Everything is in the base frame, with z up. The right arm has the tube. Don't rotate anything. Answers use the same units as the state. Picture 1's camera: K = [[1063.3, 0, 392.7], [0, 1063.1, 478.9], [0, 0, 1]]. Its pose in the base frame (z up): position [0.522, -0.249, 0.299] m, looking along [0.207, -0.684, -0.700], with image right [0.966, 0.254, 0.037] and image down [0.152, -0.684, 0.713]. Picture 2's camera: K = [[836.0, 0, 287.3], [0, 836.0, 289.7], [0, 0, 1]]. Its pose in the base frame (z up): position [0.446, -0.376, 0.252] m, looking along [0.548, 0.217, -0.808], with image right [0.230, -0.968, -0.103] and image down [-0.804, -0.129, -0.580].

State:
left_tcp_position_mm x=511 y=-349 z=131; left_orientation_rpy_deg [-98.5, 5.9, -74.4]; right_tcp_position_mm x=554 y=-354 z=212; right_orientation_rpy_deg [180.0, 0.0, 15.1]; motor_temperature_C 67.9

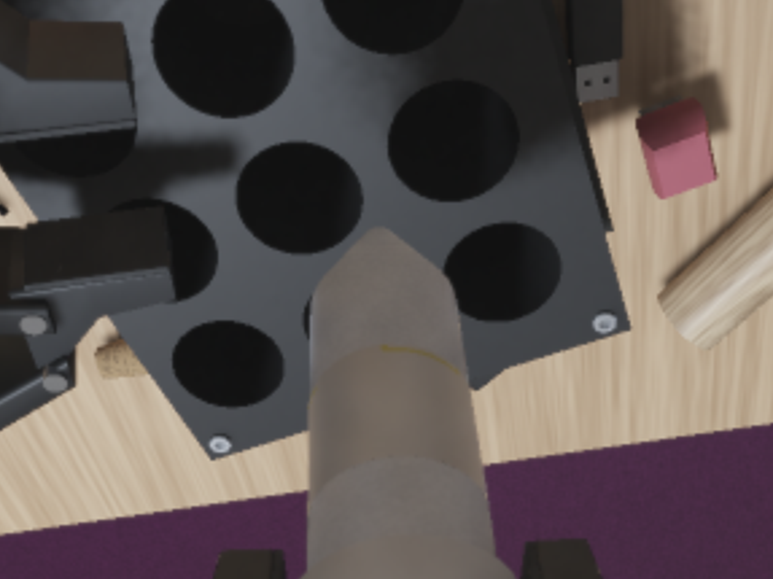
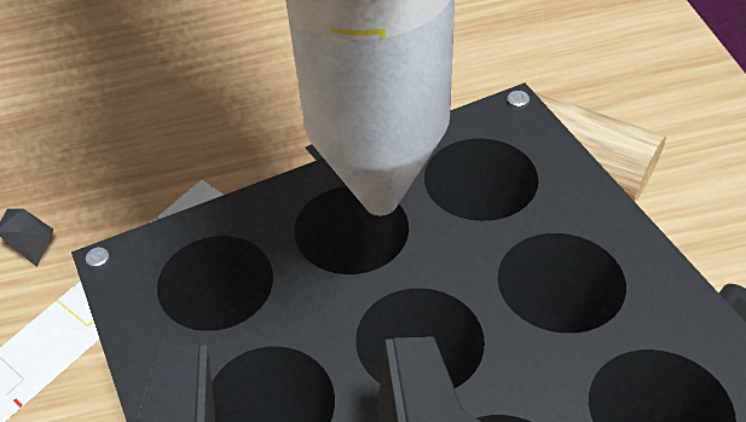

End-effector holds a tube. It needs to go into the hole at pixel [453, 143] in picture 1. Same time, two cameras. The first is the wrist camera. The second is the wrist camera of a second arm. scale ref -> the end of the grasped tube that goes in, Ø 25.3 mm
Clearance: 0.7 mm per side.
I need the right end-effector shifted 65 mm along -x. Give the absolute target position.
x=489 y=-354 z=212
